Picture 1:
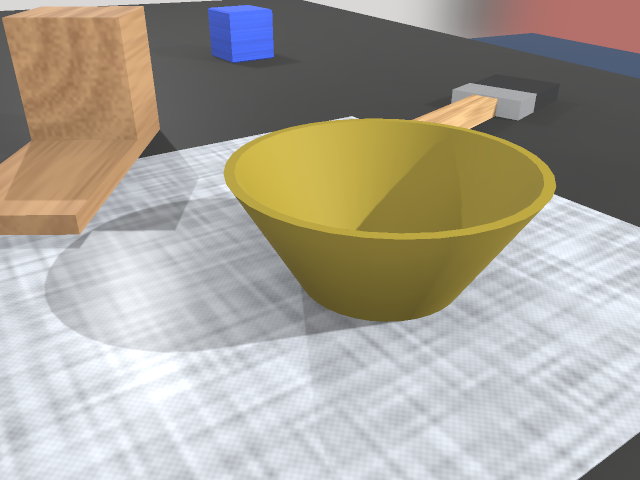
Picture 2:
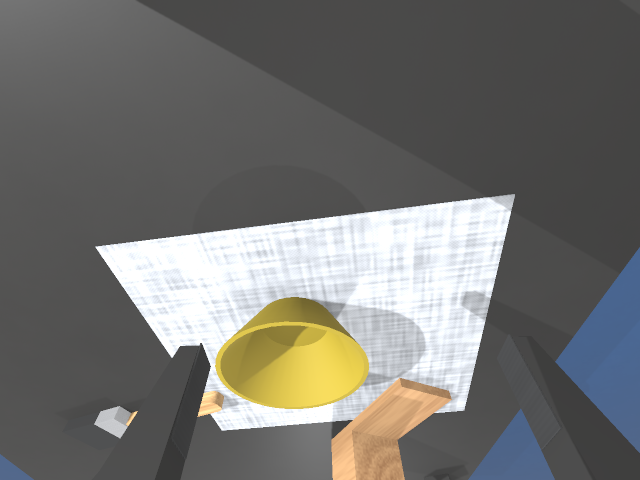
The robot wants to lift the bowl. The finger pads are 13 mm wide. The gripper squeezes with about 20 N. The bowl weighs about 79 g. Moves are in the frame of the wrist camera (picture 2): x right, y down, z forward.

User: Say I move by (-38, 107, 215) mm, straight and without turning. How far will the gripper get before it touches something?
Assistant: About 157 mm

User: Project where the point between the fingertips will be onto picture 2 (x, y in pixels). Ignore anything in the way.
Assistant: (292, 389)

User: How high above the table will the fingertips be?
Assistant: 5 mm

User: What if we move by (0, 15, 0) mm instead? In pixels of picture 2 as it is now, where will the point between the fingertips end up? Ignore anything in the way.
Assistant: (354, 394)

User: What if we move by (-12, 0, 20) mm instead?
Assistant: (319, 333)

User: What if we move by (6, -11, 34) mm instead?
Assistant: (360, 300)

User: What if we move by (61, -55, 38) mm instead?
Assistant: (482, 198)

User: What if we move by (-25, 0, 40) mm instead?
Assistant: (290, 321)

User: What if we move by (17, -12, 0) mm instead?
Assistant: (404, 313)

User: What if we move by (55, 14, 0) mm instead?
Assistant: (520, 394)
